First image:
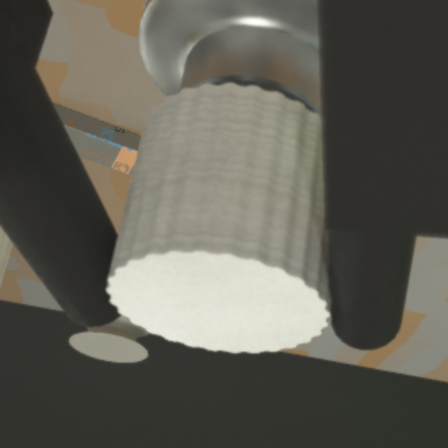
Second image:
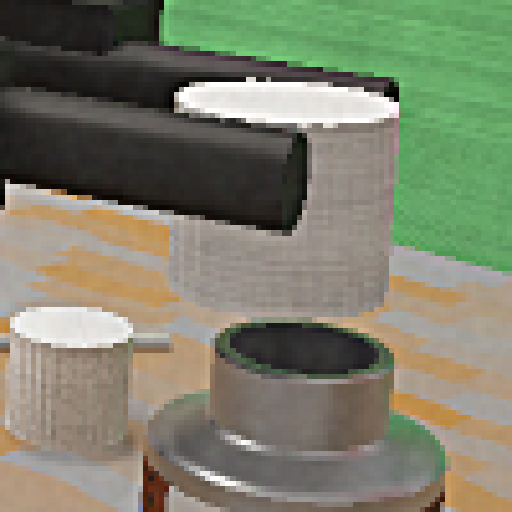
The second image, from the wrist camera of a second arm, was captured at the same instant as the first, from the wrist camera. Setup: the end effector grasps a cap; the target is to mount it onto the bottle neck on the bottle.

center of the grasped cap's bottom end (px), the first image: (243, 153)
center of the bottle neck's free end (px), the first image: (252, 131)
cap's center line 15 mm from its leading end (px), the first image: (230, 239)
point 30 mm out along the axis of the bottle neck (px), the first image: (224, 302)
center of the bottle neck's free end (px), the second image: (303, 347)
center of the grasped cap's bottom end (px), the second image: (276, 287)
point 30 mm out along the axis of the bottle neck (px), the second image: (322, 132)
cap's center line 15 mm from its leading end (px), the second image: (282, 180)
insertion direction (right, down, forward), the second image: [-0.05, 0.97, 0.22]
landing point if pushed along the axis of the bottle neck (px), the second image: (271, 340)
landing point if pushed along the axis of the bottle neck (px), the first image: (250, 112)
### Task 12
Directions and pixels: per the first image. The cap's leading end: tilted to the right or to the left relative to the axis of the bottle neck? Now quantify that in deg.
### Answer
0°
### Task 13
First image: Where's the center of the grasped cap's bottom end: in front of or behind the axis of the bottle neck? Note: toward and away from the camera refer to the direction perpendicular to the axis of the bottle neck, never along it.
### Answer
in front
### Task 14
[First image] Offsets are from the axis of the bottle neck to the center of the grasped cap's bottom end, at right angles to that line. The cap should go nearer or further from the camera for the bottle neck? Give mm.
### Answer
Further, 4.6 mm.
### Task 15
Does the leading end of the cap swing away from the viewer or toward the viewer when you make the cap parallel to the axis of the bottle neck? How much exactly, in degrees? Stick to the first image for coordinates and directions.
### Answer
2° toward
